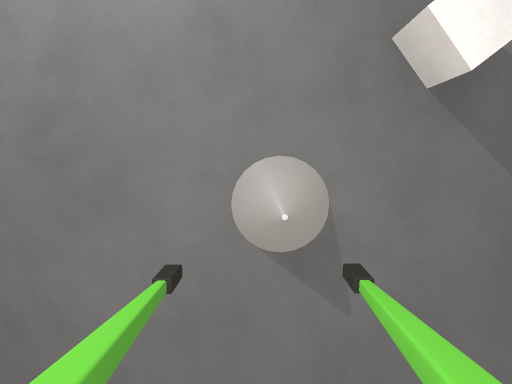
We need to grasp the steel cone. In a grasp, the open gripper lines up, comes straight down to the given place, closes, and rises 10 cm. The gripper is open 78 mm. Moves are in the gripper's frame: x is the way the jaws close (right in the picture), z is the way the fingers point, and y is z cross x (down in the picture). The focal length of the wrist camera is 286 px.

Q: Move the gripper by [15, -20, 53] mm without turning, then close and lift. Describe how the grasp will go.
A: It slips out of the fingers as they lift.

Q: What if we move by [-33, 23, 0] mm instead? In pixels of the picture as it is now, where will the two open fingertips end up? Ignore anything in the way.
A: [119, 315] and [274, 314]

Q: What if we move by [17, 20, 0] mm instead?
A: [218, 309] and [376, 309]

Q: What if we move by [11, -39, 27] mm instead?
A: [212, 186] and [351, 185]

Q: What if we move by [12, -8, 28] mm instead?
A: [215, 237] and [350, 237]

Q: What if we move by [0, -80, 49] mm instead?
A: [198, 117] and [323, 115]

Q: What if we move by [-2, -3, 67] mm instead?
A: [204, 230] and [313, 229]

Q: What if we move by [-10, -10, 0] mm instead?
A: [161, 251] and [322, 251]

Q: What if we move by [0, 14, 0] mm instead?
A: [183, 297] and [341, 297]
